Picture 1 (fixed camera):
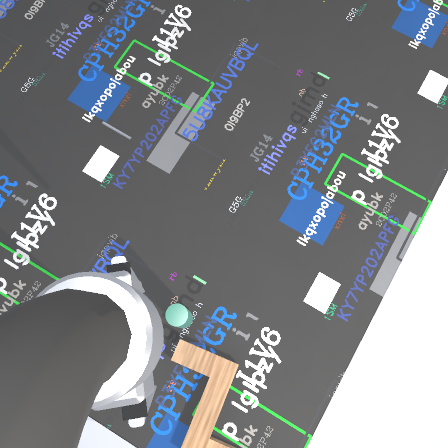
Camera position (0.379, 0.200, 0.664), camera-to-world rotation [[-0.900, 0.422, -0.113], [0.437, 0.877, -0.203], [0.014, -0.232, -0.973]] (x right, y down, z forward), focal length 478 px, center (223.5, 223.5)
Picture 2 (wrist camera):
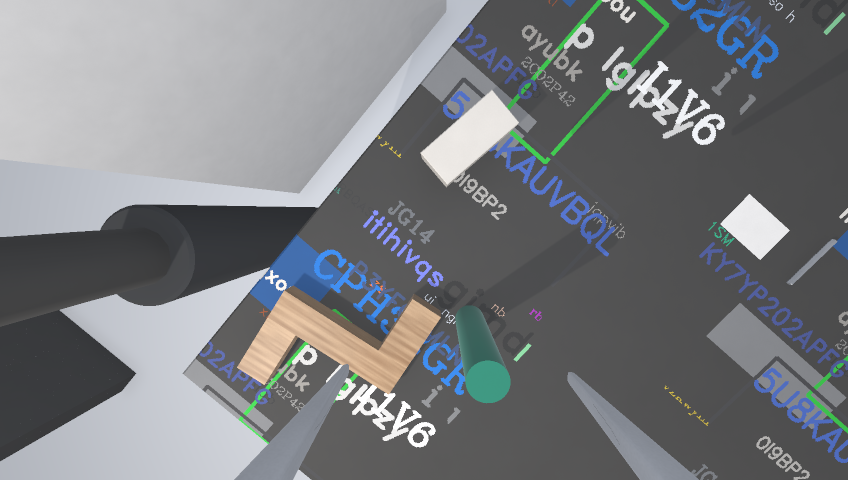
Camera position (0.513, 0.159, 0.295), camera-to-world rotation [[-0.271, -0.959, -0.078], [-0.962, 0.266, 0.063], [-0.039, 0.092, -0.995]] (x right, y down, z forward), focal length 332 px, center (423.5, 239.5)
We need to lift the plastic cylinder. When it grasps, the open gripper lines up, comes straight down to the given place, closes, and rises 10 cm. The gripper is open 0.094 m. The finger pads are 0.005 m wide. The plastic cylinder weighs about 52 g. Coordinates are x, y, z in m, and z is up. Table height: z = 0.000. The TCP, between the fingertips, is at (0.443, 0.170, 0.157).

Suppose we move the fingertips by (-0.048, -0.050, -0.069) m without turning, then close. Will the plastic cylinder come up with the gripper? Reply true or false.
false
